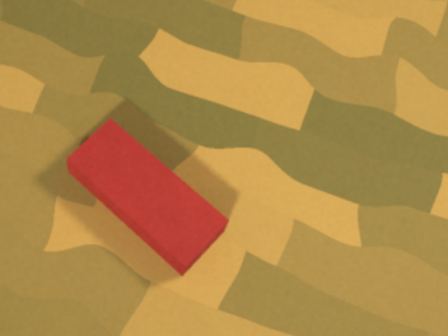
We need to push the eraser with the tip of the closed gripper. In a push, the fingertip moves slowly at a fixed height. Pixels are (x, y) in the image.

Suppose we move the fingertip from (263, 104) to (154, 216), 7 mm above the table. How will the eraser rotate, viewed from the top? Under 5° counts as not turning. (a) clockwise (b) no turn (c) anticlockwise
a
